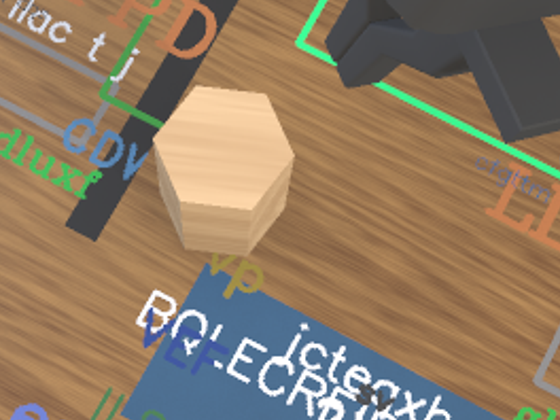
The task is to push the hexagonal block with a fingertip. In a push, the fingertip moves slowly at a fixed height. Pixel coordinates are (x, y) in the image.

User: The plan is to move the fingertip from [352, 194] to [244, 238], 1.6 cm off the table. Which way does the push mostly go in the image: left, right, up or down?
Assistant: left

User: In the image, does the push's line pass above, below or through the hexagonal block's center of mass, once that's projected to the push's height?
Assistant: Below it

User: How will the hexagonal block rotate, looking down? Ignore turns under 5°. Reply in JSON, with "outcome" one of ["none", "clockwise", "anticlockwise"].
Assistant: {"outcome": "clockwise"}
